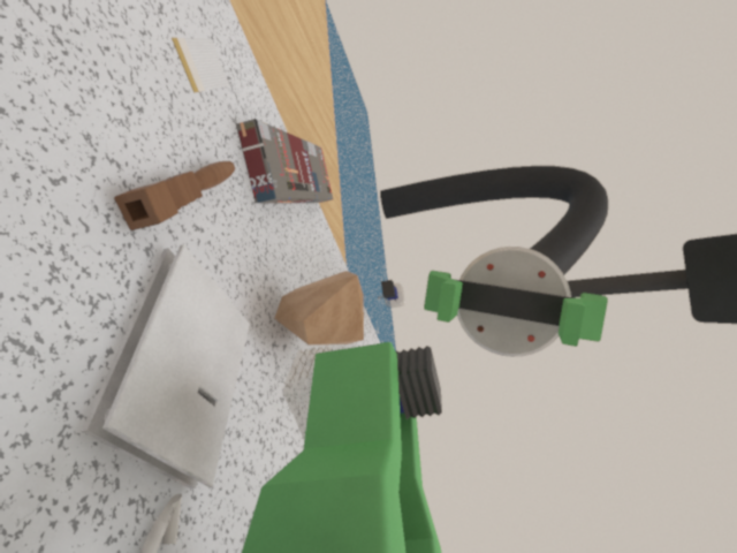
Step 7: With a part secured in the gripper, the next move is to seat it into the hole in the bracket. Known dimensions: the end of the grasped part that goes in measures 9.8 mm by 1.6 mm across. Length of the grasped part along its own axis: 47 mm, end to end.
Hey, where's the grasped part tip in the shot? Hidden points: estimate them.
(287, 400)

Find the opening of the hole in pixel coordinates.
(208, 396)

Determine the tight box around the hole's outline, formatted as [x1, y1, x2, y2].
[198, 386, 217, 406]

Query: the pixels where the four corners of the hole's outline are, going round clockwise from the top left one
(200, 386), (217, 400), (215, 406), (198, 392)

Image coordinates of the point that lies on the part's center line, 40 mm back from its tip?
(412, 382)

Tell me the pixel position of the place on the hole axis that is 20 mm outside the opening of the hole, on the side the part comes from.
(264, 388)

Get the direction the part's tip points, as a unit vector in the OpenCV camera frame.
[-0.96, 0.19, 0.20]

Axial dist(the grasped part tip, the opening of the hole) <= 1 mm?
no

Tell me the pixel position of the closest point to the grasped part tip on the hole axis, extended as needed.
(281, 386)

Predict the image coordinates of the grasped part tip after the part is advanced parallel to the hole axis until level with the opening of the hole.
(214, 410)

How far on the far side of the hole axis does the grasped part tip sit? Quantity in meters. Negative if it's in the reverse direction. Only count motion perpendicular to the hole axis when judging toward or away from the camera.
+0.0031

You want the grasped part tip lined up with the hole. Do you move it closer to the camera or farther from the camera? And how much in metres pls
closer, 0.0031 m

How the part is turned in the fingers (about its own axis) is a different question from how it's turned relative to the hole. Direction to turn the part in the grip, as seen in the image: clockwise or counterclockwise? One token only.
counterclockwise

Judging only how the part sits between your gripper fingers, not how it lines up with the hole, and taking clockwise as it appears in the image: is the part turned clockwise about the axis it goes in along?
Yes

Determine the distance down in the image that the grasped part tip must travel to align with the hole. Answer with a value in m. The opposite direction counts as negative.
-0.0044

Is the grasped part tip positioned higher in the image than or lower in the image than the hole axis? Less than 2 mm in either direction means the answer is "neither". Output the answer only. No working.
lower

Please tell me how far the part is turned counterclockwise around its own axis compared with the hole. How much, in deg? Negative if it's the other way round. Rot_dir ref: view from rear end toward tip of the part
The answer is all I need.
-24

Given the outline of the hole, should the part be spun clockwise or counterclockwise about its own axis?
counterclockwise
